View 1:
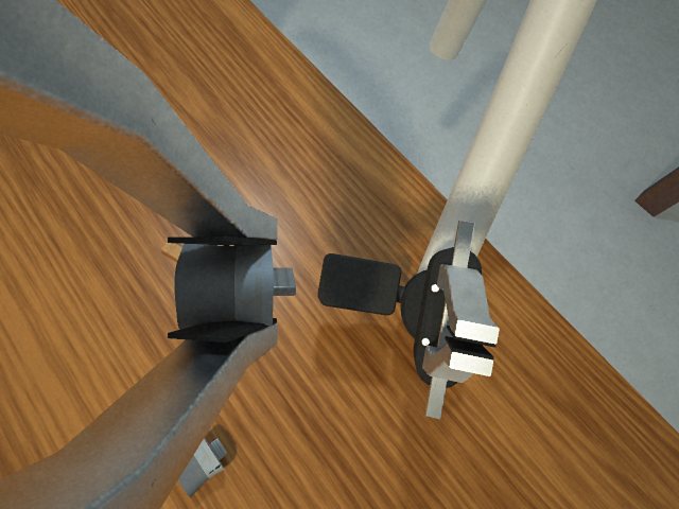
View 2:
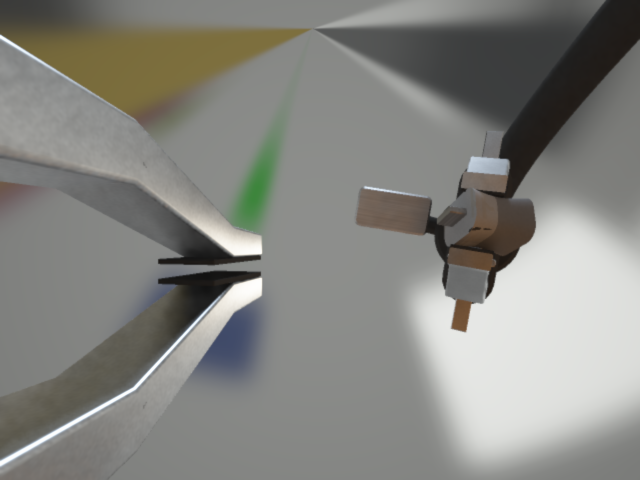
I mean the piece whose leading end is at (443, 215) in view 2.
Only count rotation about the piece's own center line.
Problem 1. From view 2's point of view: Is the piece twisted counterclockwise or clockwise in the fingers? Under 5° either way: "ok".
counterclockwise

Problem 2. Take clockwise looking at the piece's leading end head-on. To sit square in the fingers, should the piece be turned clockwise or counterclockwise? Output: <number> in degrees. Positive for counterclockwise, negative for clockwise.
-25

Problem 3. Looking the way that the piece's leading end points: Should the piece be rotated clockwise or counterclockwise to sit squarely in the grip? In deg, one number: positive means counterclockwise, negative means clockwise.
25

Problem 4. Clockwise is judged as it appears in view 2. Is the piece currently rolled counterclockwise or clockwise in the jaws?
counterclockwise
